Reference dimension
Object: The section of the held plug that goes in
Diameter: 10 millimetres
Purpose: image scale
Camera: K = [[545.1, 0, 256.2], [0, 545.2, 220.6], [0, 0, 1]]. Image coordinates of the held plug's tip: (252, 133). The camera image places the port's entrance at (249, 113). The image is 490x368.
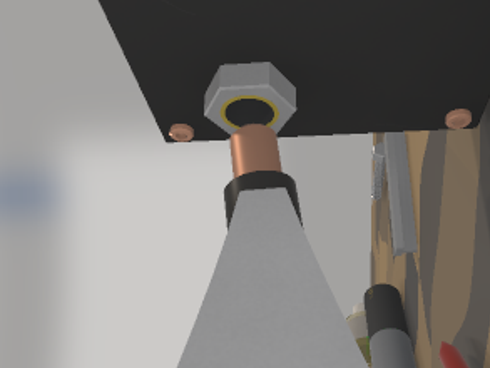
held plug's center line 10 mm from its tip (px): (257, 173)
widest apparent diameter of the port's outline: 50 px
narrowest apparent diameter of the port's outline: 30 px
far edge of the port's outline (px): (249, 128)
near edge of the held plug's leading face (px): (252, 123)
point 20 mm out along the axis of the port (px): (246, 198)
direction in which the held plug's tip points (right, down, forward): [-0.11, -0.88, 0.46]
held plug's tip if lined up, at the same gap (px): (249, 124)
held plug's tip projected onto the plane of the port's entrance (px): (252, 123)
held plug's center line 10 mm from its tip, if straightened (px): (251, 174)

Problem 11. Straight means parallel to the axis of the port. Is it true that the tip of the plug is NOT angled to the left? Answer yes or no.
no

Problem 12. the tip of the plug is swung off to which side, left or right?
left

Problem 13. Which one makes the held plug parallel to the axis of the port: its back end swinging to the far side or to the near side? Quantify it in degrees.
far side, 2 degrees

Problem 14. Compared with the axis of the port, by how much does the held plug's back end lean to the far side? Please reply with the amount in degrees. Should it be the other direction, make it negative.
-2

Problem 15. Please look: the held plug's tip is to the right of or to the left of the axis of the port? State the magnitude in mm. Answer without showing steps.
right, 0.7 mm

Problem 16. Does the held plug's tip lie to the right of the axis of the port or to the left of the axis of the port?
right
